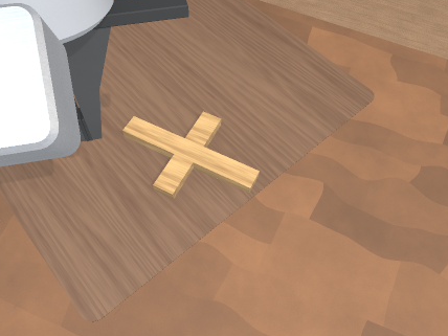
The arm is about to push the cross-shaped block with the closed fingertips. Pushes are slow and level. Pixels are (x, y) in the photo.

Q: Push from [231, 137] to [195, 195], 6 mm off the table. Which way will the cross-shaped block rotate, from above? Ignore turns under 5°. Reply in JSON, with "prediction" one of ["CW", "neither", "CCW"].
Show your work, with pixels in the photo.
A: In the photo, it goes mostly down.
The center of mass is at [189, 153].
The push's line passes right of the center of mass.
Pushing down, right of the center of mass, turns it clockwise.
Answer: {"prediction": "CW"}
